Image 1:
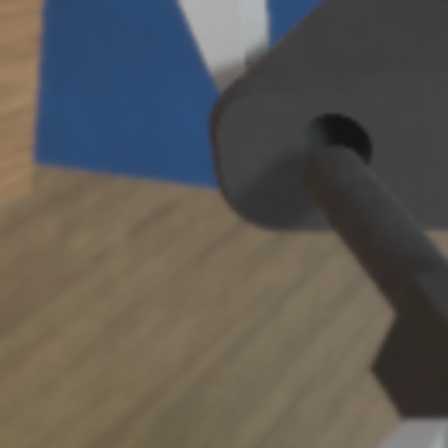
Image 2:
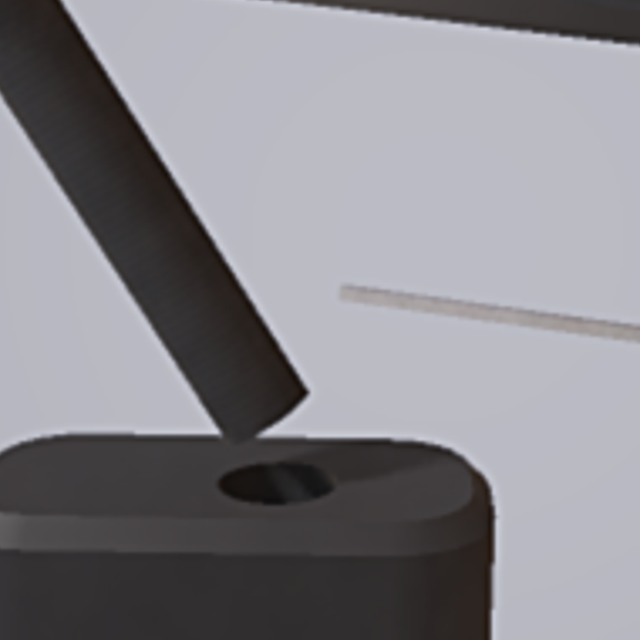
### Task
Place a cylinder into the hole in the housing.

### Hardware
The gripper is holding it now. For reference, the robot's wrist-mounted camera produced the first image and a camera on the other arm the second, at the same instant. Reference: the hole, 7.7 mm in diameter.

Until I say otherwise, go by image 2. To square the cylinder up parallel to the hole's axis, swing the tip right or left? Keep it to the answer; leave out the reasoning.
left
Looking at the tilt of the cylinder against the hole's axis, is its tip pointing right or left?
right
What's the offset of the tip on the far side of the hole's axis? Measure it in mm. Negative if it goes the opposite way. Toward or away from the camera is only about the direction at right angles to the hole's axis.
2
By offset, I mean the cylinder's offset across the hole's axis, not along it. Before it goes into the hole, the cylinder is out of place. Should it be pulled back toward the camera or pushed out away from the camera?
Pulled back
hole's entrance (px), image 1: x=335, y=147
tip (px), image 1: x=333, y=175
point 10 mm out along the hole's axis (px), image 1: x=304, y=187
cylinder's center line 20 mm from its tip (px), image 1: x=391, y=247
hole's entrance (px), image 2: x=277, y=482
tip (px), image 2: x=268, y=416
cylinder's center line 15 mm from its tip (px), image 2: x=141, y=220
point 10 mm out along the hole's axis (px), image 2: x=278, y=330
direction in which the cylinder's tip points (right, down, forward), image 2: [0.51, 0.85, 0.17]
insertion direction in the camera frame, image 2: [-0.03, 0.99, 0.17]
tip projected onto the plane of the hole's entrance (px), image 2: x=267, y=474
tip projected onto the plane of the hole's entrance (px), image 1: x=344, y=159
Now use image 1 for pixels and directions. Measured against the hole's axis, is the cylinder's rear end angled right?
yes
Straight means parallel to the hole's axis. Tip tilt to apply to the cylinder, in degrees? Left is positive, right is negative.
-32°
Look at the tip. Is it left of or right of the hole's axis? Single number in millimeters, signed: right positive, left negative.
1
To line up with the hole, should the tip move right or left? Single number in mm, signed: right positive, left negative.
-1
